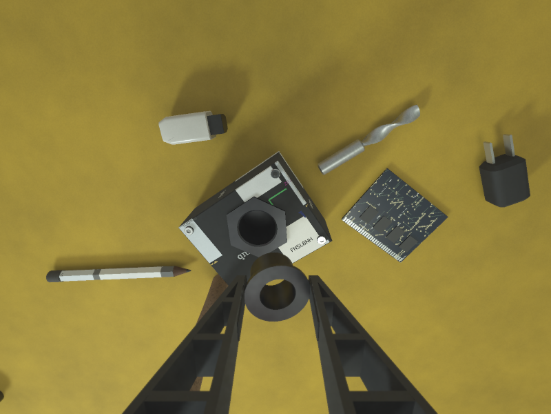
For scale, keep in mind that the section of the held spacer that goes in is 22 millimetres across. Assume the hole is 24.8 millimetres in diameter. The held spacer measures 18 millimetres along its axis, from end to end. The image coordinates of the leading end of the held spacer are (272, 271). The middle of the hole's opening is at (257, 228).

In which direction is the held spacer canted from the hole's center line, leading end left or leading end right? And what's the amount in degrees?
left, 10°
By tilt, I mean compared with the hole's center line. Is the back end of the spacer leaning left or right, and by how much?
Right, 10°
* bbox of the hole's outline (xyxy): [238, 211, 275, 245]
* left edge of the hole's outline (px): (238, 226)
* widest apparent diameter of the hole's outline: 38 px
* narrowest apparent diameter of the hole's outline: 34 px
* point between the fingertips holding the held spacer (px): (277, 283)
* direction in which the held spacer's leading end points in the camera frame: [-0.15, -0.35, 0.92]
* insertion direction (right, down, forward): [0.03, -0.35, 0.94]
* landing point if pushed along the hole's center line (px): (275, 231)
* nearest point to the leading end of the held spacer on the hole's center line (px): (248, 268)
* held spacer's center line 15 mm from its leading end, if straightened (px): (270, 290)
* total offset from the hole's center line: 1.19 cm
